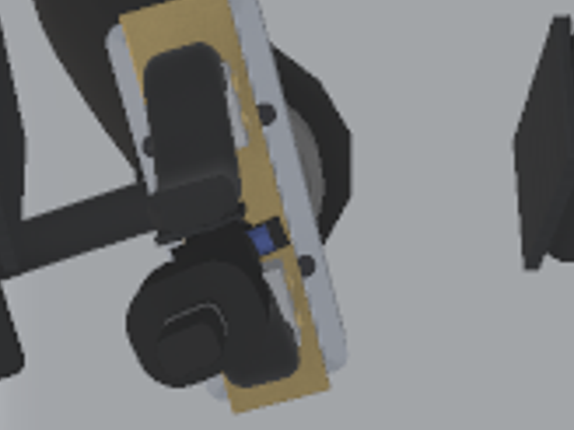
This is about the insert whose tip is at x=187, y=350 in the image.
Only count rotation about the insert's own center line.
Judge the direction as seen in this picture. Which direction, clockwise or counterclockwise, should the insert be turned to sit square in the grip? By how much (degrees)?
8° clockwise
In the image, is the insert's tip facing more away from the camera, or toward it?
Toward
